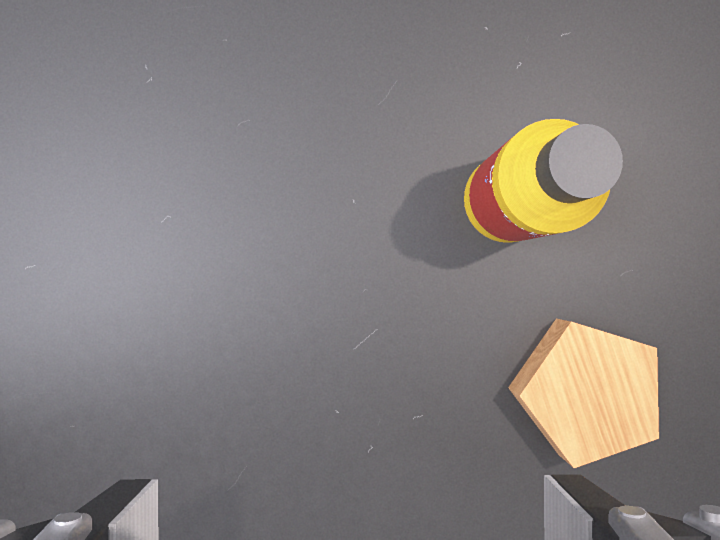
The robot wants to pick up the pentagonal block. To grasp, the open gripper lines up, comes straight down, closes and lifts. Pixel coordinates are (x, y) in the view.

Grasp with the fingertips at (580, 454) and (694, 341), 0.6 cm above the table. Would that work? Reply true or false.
false
